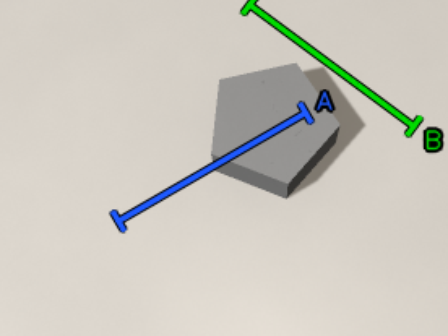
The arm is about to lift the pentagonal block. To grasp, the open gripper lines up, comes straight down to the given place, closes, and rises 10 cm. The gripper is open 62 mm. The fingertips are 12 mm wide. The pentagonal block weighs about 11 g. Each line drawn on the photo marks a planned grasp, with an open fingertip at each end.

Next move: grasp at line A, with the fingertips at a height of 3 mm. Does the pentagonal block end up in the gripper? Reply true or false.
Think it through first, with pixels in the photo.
Open fingertips: (118, 221) and (305, 112)
Way in: a finger hits the pentagonal block at (301, 78).
Answer: false
